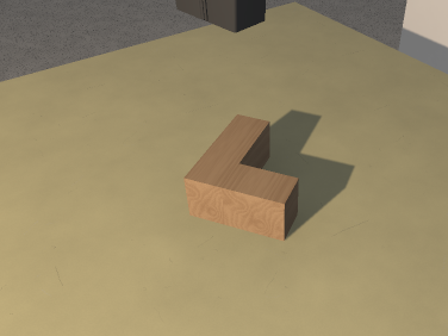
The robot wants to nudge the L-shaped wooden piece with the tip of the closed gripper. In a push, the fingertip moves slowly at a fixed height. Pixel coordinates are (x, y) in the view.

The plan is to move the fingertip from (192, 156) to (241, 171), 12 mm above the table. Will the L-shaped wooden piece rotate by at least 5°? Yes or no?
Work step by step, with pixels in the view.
In the view, it goes mostly right.
The center of mass is at (241, 177). Projected to the push's height, it's at (241, 182).
The push's line passes above the center of mass.
Pushing right, above the center of mass, turns it clockwise.
Answer: Yes
